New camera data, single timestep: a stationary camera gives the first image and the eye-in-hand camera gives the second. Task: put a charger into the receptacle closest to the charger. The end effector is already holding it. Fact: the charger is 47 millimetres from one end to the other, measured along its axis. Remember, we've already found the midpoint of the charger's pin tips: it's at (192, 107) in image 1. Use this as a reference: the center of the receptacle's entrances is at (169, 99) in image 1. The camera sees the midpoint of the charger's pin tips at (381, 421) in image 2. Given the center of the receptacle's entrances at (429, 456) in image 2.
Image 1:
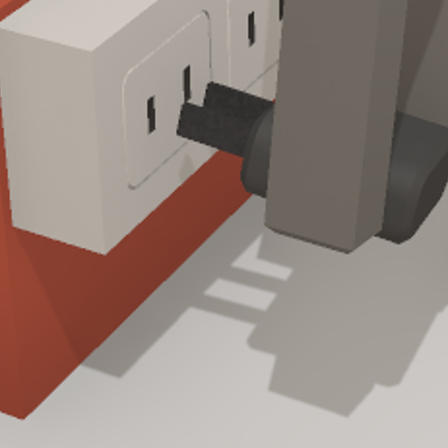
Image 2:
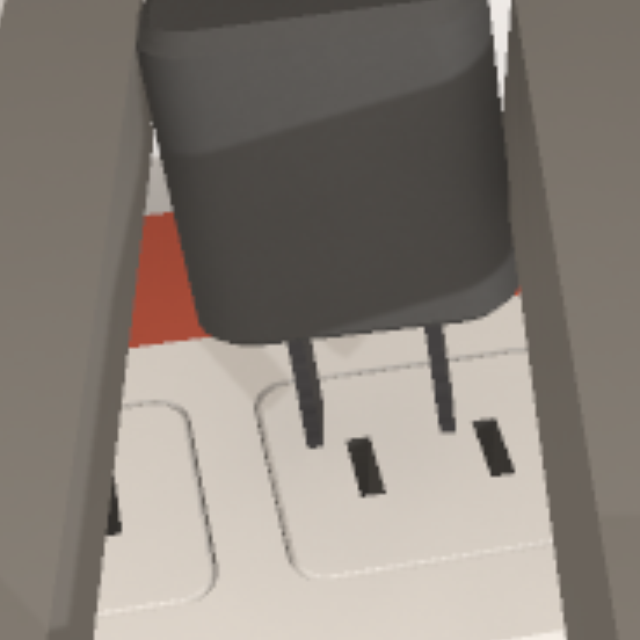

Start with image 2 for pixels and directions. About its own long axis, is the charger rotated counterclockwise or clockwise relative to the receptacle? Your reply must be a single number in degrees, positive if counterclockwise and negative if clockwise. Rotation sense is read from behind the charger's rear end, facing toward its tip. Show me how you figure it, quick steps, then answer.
Across its tip, its midline runs from (308, 429) to (454, 413)
Matched to the receptacle, that would run from (309, 438) to (452, 404)
So it's rolled about 11° clockwise
Final answer: -11
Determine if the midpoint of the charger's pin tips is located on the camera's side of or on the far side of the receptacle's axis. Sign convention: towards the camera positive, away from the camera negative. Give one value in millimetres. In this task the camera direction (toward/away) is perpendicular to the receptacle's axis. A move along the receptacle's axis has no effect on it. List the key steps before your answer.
Image 2: tip at (381, 421), receptacle at (429, 456)
Image 1: tip at (192, 107), receptacle at (169, 99)
Let g be the gap along the axis, d the offset away from image 2's camera, and s the offset to the right in image 2
s ≈ -4.8 mm
In image 2 it looks 3.0 mm out along the axis: 0.66 g + 0.75 d + 0.02 s = 3.0
In image 1 it looks 0.3 mm across the axis (down is positive): 0.95 d + 0.32 s = 0.3
Solving: g = 2.5 mm, d = 1.9 mm
Final answer: -1.9
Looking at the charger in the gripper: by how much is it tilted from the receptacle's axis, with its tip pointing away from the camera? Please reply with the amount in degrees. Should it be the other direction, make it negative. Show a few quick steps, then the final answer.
If it were straight, the charger would be seen about 42° from end-on
It's seen about 50° from end-on
Its rear end leans 50 - 42 = 8° away from the camera, so its tip points towards the camera
Final answer: -8
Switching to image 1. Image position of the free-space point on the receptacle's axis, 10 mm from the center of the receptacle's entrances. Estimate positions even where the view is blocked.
(216, 111)
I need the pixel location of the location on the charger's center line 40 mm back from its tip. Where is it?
(395, 175)
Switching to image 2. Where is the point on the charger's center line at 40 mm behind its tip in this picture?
(319, 60)
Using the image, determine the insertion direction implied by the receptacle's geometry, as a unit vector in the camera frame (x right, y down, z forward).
[0.00, 0.79, 0.61]
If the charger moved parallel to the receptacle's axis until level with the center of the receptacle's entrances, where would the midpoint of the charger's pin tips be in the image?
(380, 438)
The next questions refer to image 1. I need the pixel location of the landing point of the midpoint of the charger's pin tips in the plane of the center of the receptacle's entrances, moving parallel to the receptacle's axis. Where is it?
(181, 104)
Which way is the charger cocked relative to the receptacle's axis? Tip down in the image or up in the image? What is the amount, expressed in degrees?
Up, 4 degrees
